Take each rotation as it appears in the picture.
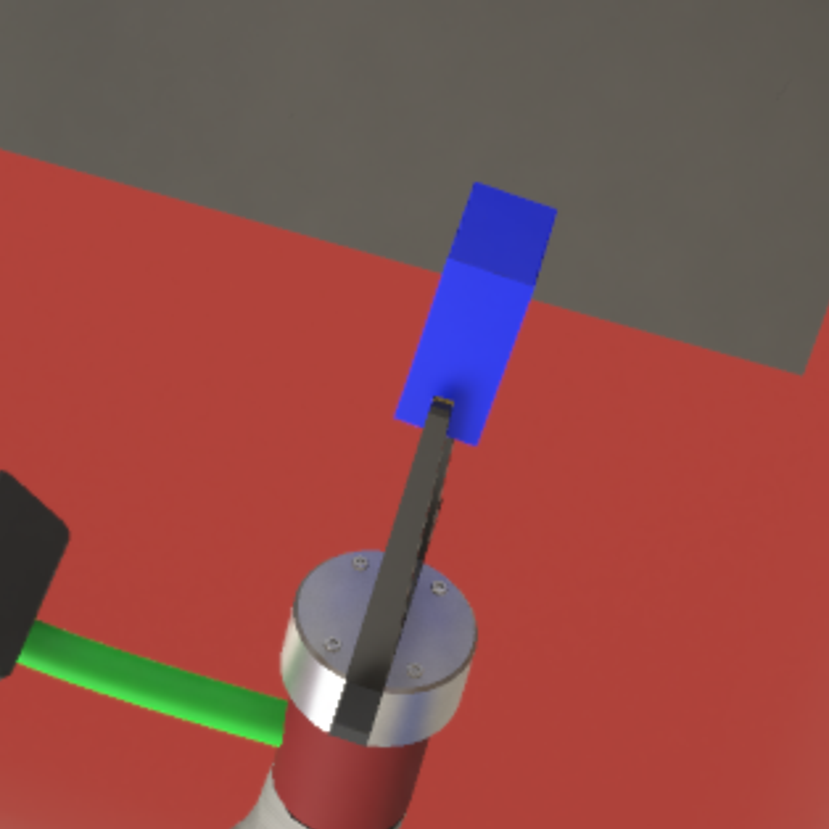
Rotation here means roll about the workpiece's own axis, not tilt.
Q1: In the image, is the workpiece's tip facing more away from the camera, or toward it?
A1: Toward
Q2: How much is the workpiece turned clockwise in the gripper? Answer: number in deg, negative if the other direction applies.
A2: 0
